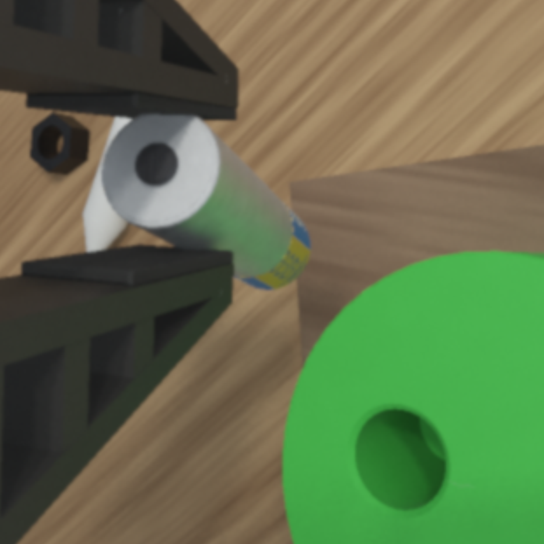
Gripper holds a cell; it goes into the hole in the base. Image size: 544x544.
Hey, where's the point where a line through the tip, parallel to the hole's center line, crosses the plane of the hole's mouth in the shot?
[294, 249]
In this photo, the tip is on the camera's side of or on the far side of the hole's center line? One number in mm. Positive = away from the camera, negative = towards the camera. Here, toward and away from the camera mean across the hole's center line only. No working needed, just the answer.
10
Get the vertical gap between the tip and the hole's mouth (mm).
9 mm
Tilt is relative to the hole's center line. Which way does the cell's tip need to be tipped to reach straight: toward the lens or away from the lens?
Toward the lens, by 17°.
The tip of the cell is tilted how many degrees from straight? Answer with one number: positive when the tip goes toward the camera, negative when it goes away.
-17°
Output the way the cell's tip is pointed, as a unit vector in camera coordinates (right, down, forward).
[0.20, 0.29, 0.94]
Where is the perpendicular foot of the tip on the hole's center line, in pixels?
[376, 472]
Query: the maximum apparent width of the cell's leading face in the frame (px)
84 px
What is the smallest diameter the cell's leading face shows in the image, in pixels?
79 px
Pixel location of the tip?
[270, 248]
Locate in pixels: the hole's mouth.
[397, 460]
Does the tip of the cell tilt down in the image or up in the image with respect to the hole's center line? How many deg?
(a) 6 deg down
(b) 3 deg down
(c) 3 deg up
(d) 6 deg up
a
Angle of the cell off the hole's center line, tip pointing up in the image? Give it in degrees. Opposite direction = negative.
-6
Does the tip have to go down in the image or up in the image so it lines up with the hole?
Down
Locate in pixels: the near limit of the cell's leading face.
[310, 239]
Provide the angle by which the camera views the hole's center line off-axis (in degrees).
25 deg
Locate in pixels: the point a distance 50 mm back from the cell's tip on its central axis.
[158, 165]
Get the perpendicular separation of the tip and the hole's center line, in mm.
40 mm
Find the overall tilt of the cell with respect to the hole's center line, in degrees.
18 deg
